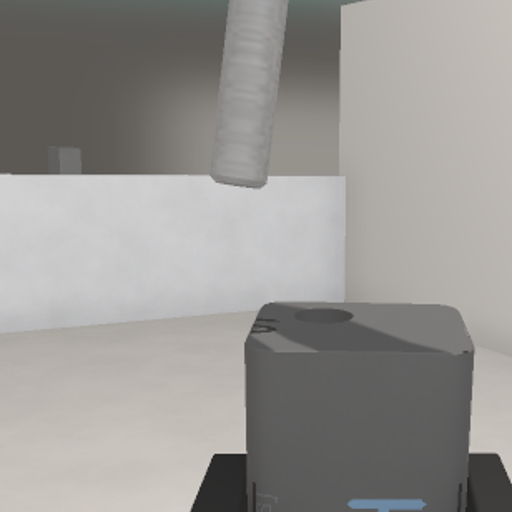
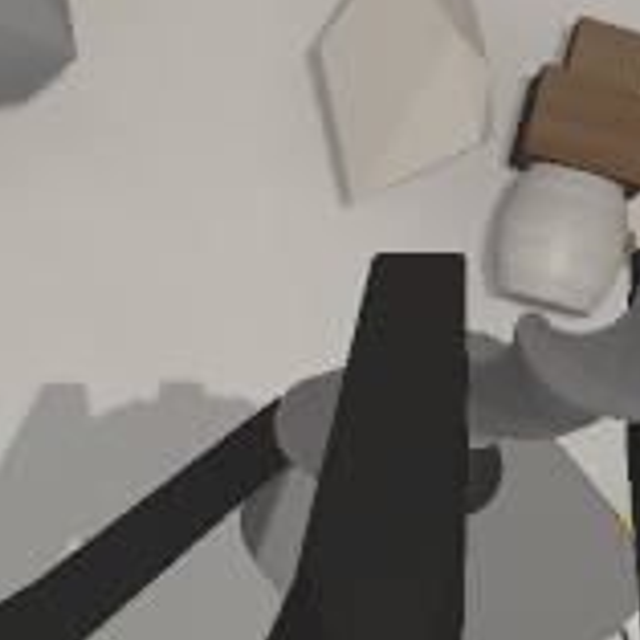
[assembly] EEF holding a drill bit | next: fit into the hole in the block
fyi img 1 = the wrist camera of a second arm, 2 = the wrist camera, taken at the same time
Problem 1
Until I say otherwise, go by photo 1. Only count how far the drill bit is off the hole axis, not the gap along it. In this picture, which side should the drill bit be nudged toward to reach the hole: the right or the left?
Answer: It should be nudged toward the right.
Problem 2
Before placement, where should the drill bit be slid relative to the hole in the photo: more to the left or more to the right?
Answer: It should be slid more to the right.
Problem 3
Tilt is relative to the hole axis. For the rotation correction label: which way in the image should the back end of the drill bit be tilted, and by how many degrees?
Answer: Left, 7°
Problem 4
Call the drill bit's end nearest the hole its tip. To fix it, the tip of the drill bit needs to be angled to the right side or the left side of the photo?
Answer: It needs to be angled to the right side.
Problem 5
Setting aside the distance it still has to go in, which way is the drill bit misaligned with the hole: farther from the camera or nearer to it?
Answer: Nearer
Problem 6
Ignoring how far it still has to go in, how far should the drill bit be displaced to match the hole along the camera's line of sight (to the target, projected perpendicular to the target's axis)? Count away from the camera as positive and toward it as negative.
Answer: +7 mm
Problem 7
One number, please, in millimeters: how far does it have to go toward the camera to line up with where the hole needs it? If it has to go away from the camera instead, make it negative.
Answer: -7 mm
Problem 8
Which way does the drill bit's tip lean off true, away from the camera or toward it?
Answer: Toward
